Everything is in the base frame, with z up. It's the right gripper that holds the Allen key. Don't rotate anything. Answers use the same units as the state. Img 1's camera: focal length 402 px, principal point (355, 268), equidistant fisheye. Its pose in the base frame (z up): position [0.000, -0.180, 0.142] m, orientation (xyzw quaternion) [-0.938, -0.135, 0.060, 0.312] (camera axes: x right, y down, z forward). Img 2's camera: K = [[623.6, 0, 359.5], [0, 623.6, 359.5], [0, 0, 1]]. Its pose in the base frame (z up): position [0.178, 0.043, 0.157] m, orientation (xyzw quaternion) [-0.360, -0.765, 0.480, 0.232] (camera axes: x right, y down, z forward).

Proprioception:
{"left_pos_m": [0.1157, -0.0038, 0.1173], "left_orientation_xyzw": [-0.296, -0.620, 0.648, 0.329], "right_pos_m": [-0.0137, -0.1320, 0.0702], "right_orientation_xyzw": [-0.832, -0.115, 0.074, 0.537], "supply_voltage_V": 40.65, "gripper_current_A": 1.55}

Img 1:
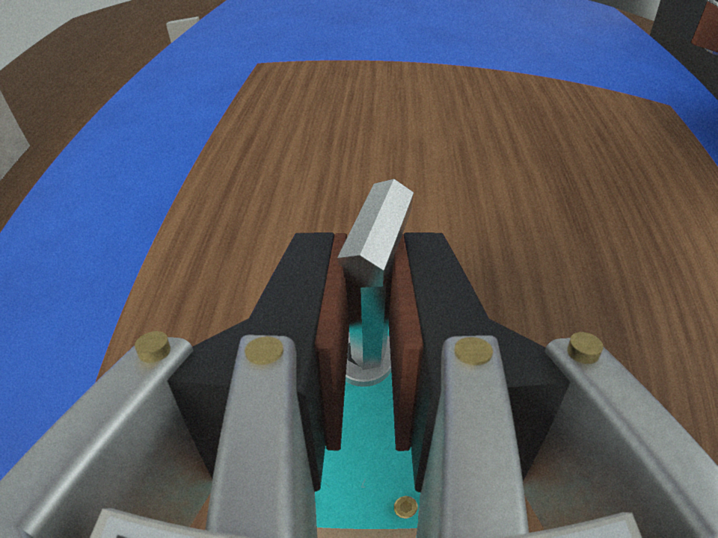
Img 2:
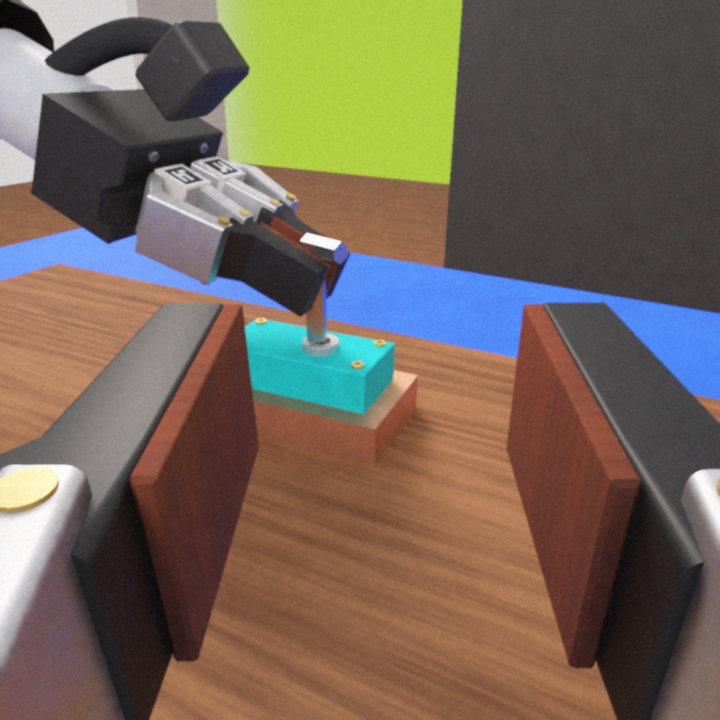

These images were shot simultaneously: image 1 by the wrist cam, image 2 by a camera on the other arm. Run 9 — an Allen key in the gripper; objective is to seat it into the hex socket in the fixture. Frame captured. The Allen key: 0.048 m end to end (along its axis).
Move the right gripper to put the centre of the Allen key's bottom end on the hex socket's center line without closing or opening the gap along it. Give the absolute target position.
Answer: [-0.0154, -0.1311, 0.0702]
